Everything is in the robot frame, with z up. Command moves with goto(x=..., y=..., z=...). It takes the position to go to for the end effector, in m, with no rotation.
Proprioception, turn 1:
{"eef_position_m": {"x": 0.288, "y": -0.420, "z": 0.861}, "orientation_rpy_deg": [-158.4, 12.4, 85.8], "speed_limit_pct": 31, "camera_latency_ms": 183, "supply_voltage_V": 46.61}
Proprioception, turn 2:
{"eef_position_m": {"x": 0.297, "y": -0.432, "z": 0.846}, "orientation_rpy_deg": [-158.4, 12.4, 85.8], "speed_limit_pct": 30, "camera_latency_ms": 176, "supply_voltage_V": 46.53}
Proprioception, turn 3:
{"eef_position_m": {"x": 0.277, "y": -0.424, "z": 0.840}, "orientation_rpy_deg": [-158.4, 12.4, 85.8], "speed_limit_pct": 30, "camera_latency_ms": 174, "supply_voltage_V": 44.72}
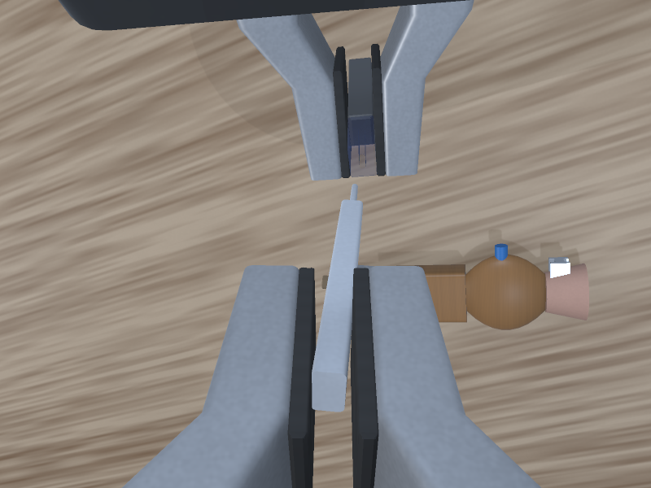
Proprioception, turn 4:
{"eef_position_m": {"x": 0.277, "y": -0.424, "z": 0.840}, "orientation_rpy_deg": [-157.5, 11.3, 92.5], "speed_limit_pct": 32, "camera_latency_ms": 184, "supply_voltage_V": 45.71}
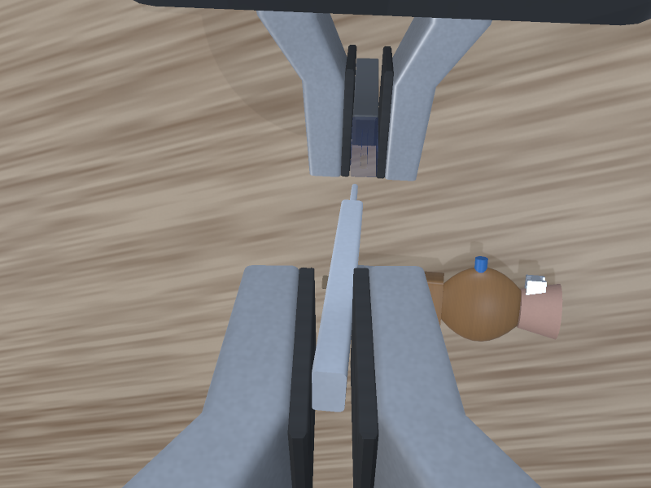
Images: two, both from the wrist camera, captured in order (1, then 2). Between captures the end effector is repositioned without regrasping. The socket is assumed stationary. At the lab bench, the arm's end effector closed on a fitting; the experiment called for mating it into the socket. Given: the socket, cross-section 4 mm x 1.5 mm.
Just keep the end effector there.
goto(x=0.277, y=-0.424, z=0.840)
